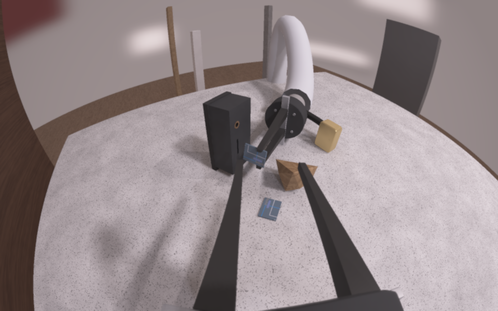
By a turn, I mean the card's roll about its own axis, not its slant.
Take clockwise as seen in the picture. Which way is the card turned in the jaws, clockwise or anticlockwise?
clockwise
